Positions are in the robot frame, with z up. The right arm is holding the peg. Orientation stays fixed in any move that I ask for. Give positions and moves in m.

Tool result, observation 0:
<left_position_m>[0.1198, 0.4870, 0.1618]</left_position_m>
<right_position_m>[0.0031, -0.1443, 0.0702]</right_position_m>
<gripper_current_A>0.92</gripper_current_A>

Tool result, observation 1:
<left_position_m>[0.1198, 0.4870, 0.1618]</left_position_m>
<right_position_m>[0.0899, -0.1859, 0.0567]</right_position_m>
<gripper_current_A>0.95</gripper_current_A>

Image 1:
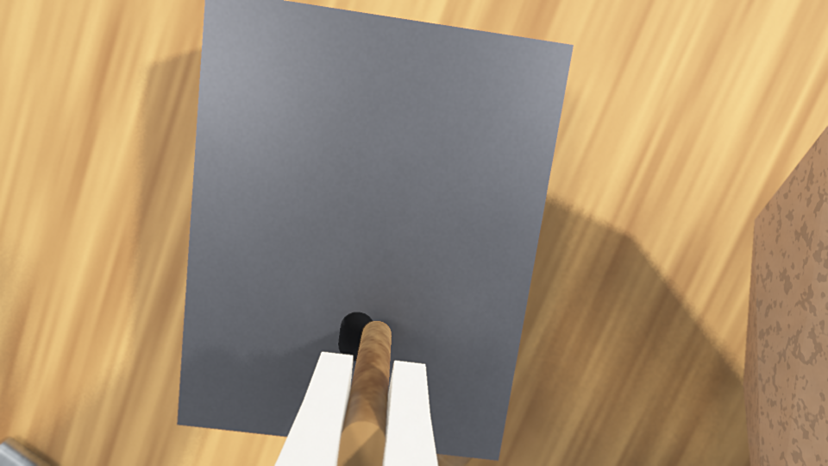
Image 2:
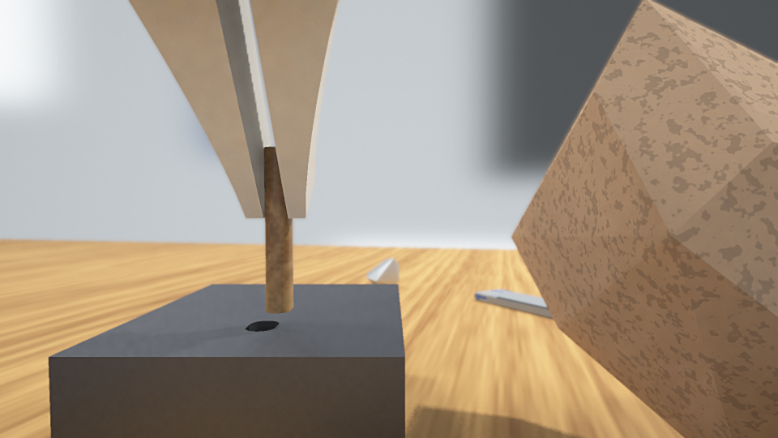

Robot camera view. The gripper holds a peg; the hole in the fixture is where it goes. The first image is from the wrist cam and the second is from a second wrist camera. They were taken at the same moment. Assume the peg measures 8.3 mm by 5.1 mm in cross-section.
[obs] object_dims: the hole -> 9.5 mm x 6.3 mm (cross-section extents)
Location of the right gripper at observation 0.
[0.0031, -0.1443, 0.0702]
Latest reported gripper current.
0.95 A
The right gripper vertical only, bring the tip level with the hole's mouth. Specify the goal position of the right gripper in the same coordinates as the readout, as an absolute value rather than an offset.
[0.0899, -0.1859, 0.0532]
